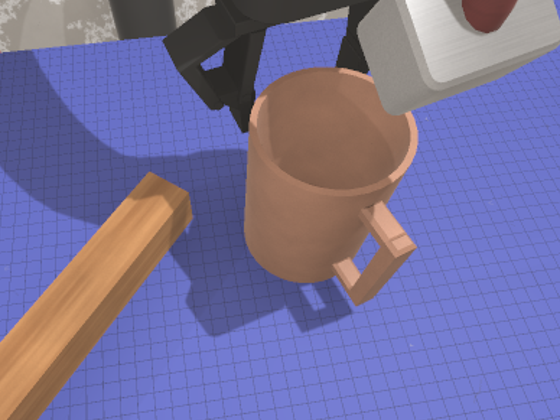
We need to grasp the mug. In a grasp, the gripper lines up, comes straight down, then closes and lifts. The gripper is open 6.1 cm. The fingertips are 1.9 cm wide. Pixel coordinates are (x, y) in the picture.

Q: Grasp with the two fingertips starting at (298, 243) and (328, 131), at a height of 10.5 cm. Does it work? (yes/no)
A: no
